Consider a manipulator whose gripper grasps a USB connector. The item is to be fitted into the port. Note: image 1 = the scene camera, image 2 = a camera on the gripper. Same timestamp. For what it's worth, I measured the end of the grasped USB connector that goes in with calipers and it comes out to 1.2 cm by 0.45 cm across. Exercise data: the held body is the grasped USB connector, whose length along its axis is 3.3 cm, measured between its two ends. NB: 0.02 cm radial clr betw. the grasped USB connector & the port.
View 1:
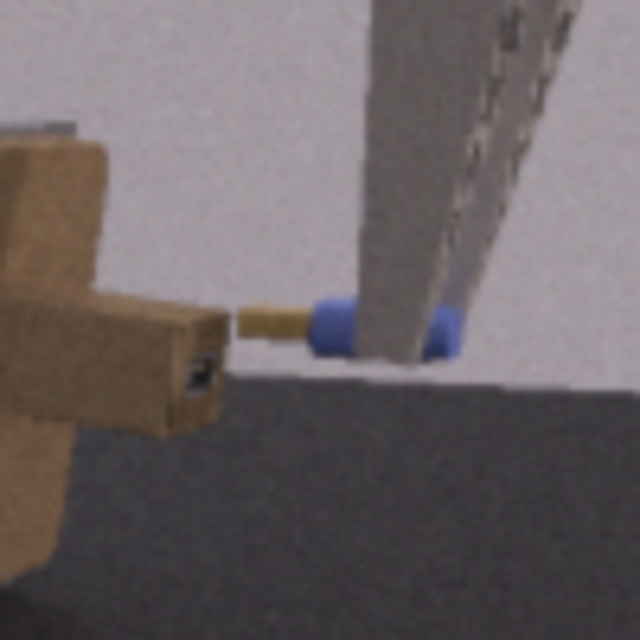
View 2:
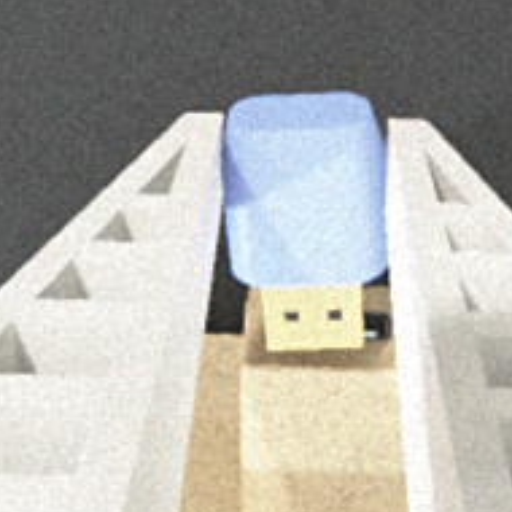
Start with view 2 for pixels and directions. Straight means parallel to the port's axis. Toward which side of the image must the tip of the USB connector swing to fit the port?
Left
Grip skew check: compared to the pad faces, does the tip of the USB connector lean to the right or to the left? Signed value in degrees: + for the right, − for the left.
5
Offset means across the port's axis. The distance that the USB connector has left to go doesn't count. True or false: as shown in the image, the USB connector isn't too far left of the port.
False
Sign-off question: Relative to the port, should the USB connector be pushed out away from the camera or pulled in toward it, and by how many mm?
Out away from the camera, 8.9 mm
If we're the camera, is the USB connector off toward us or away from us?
toward us
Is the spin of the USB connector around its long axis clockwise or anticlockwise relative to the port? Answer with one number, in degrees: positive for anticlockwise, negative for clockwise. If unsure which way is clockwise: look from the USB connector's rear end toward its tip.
0
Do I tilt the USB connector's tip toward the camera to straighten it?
Yes.
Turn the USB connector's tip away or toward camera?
toward
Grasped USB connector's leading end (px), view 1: (244, 320)
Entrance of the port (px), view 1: (200, 373)
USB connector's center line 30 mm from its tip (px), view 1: (433, 334)
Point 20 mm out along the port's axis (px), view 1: (323, 393)
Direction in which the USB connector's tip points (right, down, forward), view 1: [-1.00, -0.07, 0.05]
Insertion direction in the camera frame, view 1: [-0.98, -0.14, 0.14]
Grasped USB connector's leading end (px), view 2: (315, 337)
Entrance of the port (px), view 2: (340, 324)
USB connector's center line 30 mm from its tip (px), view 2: (301, 138)
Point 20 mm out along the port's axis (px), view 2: (347, 199)
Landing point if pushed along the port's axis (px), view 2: (314, 366)
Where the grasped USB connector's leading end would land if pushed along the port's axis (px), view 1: (215, 316)
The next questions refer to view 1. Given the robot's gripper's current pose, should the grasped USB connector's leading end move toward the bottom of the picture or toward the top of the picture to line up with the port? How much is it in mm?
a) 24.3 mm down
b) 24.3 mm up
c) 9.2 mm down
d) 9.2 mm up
c
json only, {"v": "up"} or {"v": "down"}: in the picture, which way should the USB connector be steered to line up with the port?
{"v": "down"}
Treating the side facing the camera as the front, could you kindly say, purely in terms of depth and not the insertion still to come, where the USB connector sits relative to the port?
Behind it
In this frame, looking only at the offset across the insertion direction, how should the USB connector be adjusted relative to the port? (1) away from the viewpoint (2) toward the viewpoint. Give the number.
2
